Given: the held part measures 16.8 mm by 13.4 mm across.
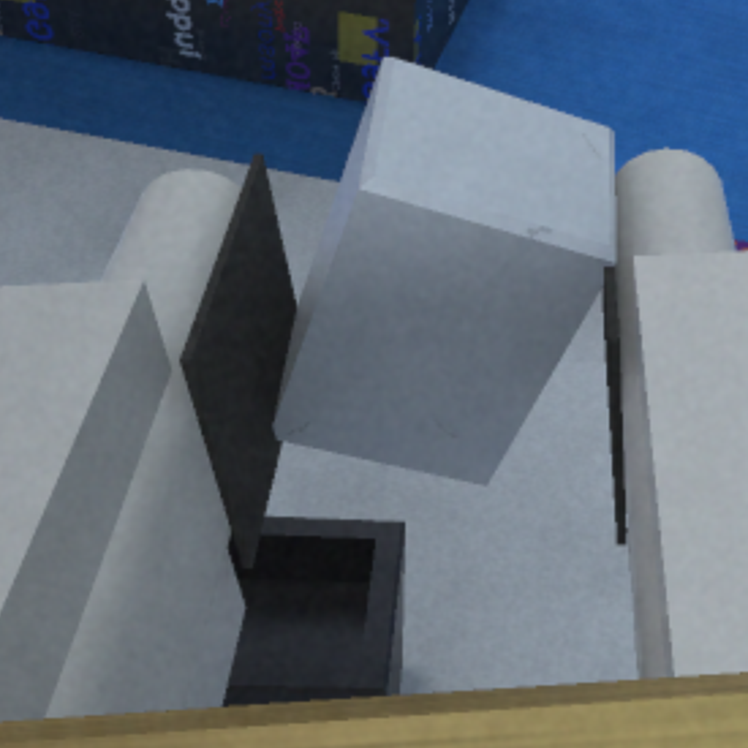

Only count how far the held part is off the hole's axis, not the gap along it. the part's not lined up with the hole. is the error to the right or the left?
to the right

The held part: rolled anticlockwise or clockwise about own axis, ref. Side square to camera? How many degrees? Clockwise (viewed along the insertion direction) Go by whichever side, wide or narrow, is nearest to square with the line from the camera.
13° anticlockwise

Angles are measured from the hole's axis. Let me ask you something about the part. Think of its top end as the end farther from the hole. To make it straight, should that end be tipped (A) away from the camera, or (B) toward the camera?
A
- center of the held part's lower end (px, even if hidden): (387, 399)
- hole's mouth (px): (269, 596)
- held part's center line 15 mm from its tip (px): (443, 276)
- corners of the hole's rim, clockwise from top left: (185, 531), (376, 538), (359, 665), (149, 660)
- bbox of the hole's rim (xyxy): [149, 531, 376, 665]
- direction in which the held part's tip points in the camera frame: [-0.41, 0.64, 0.65]
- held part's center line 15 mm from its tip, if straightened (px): (389, 250)
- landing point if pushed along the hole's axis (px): (385, 592)
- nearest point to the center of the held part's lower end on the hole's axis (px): (252, 399)
